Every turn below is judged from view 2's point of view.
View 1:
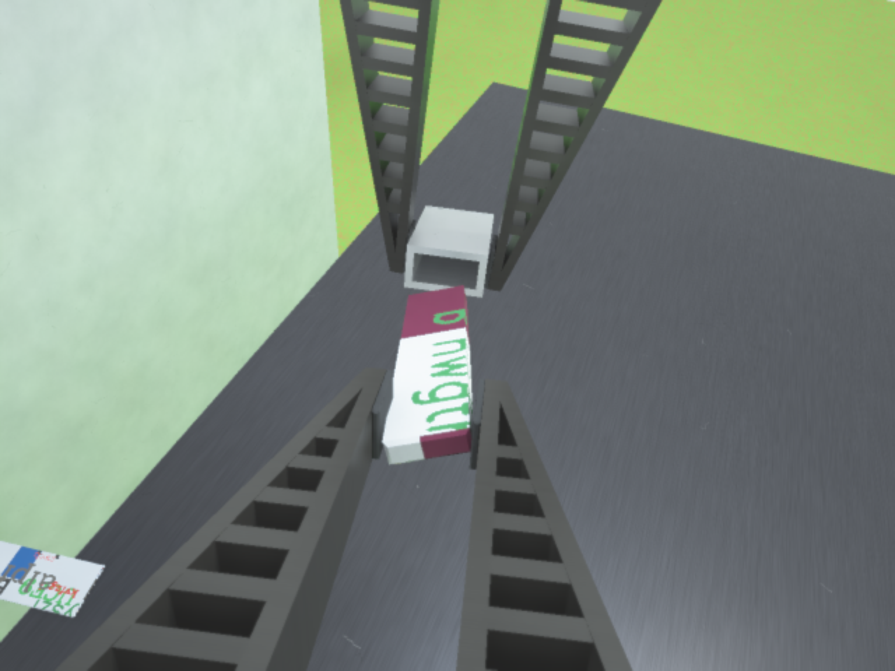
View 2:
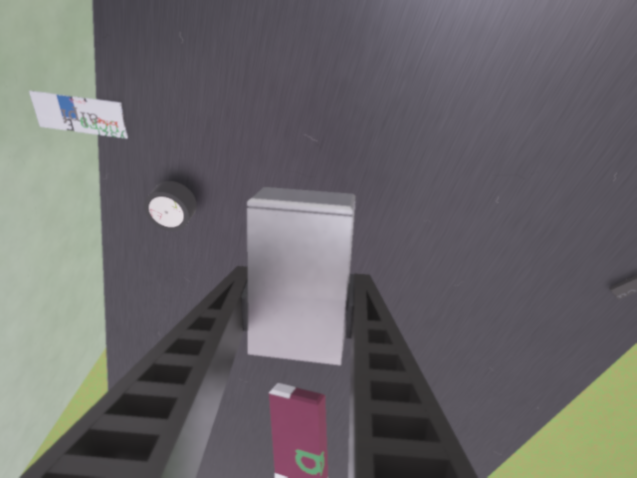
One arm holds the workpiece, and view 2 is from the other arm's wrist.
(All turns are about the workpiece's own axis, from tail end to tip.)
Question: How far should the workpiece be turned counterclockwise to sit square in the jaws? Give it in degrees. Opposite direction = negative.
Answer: 14

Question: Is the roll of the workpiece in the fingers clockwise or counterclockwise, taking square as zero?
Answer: clockwise
